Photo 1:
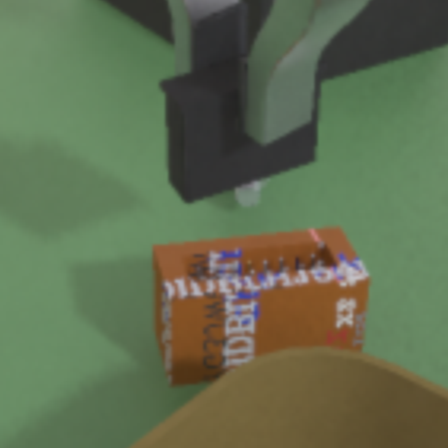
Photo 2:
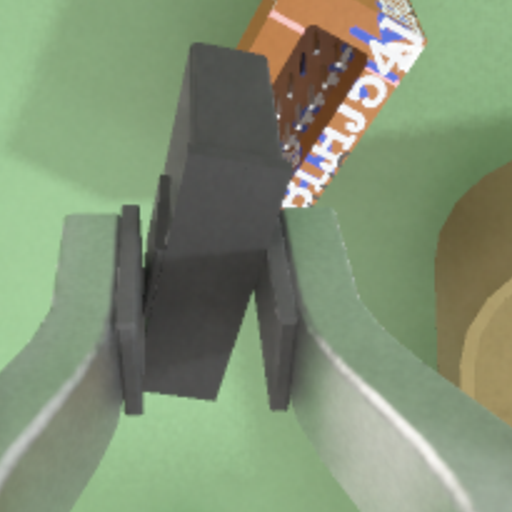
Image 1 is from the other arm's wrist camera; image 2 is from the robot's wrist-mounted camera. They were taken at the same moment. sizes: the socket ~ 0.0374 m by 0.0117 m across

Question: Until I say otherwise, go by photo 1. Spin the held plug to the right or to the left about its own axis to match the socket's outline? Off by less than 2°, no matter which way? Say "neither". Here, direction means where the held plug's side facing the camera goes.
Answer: left

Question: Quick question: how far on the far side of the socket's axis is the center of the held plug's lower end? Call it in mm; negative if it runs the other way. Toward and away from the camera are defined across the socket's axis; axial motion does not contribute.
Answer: +10.9

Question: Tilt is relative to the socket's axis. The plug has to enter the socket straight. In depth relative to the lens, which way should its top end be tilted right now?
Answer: Away from the lens

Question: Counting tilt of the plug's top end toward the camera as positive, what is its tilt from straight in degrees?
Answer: 10°

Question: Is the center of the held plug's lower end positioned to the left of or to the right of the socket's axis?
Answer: left

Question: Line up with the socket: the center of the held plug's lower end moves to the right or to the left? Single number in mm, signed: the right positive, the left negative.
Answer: +5.0

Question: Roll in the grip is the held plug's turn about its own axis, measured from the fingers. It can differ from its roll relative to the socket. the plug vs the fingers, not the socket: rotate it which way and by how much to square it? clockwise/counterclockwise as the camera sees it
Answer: counterclockwise, 12°

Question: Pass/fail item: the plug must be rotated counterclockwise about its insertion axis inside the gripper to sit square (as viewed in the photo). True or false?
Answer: True

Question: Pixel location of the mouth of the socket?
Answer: (259, 261)

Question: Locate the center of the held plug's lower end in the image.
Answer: (242, 171)

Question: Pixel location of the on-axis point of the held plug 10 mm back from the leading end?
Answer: (243, 139)

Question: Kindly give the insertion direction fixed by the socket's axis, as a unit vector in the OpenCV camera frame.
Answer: [0.00, 0.86, 0.50]

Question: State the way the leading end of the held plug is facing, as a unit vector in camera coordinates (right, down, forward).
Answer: [0.03, 0.77, 0.64]

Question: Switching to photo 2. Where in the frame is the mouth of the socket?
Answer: (281, 135)

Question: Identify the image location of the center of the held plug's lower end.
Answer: (202, 161)

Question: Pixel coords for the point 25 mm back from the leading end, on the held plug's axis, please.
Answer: (203, 269)

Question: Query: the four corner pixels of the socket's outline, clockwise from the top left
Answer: (309, 21), (372, 57), (257, 231), (202, 203)

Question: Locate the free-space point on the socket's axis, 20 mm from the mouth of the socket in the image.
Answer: (277, 188)

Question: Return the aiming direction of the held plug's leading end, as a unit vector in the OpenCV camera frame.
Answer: [0.01, -0.66, 0.75]

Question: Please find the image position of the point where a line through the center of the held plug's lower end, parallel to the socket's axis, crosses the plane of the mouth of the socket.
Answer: (215, 112)

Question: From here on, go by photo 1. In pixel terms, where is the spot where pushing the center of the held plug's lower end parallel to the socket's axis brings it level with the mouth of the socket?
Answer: (240, 236)

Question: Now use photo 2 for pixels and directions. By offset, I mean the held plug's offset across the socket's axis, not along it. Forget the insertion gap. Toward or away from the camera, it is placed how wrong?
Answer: Too much toward the camera
